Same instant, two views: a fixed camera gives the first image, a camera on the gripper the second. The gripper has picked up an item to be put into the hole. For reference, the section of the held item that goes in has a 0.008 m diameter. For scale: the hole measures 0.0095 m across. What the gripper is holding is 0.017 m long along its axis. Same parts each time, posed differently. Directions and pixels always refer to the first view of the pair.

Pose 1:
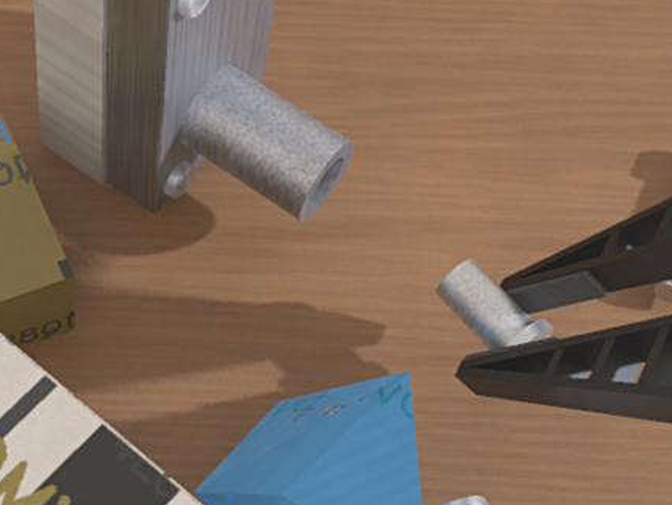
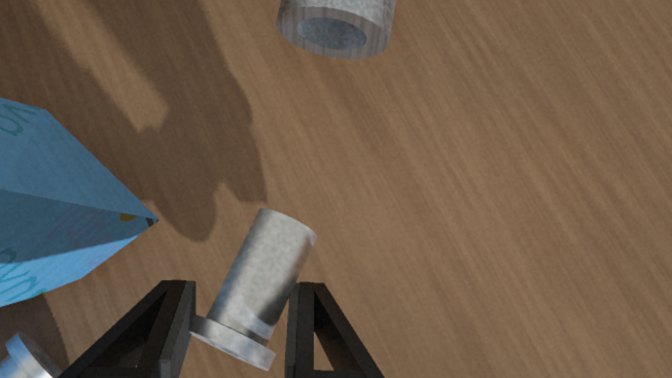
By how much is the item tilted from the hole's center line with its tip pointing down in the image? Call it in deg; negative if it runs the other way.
-12.1
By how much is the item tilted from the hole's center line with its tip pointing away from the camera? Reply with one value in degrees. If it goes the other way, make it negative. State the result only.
+7.4
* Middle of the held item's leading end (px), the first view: [454, 277]

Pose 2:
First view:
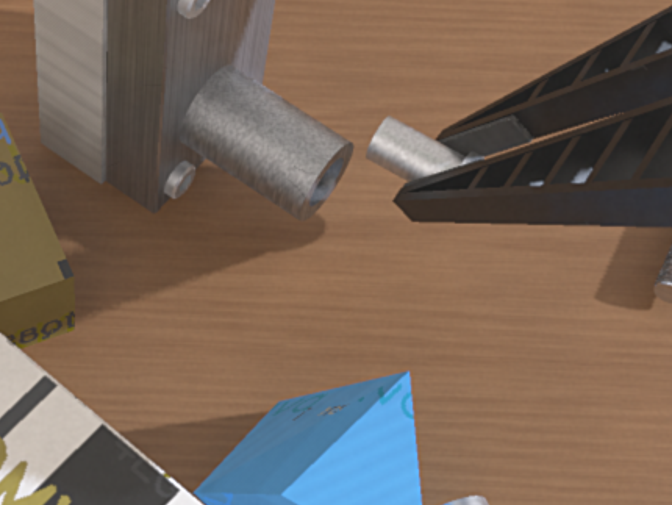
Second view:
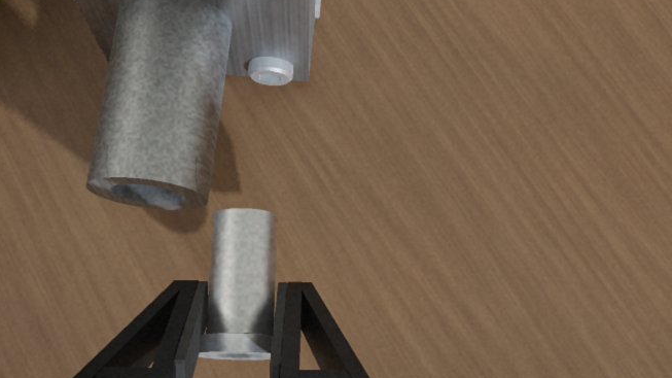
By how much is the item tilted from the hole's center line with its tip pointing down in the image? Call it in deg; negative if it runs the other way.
+3.8
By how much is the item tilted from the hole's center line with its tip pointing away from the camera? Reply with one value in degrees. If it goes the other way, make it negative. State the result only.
-2.0
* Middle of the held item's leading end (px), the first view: [378, 137]

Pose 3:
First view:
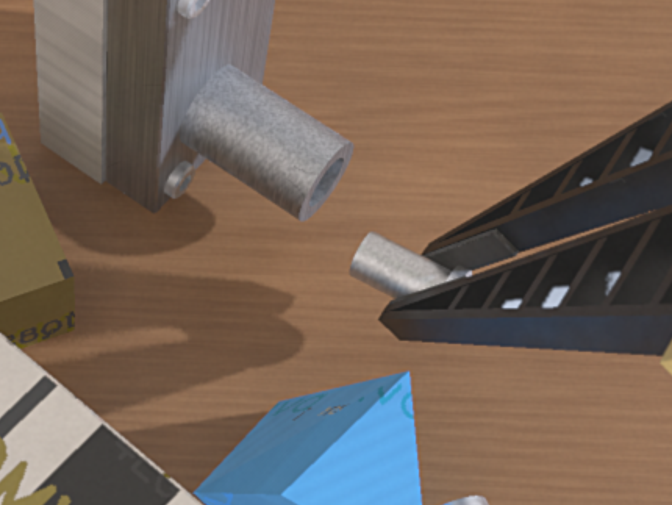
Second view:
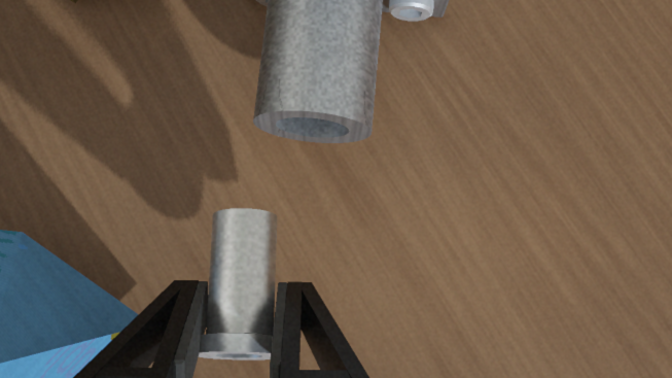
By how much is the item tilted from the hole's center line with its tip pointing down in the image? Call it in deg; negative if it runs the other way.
+6.2
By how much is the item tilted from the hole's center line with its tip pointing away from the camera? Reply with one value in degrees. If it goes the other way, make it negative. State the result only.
+1.5
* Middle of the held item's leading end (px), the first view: [361, 253]

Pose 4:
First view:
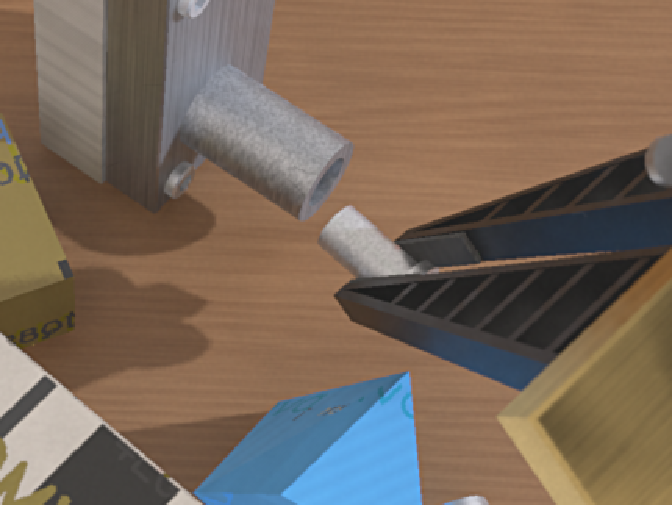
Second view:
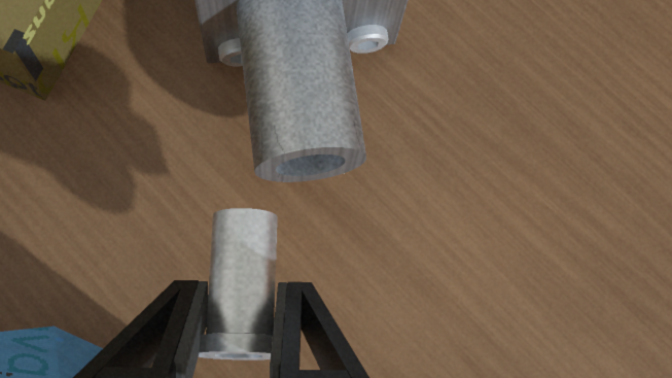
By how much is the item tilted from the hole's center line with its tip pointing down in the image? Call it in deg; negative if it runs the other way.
-7.2
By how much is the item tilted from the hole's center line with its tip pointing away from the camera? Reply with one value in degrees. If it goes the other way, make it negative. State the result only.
+4.4
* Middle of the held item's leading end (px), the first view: [335, 225]
